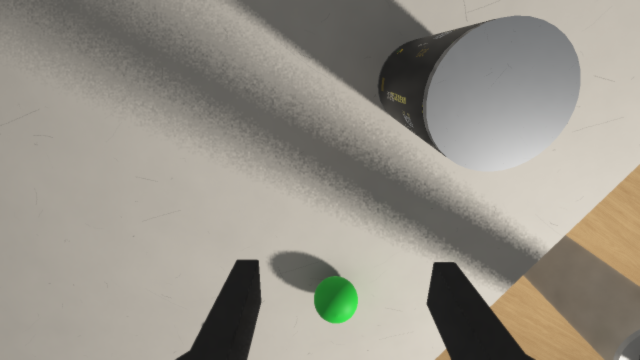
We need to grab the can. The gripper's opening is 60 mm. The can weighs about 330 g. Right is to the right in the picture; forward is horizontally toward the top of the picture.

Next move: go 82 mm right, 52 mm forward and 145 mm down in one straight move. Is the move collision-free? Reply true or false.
false
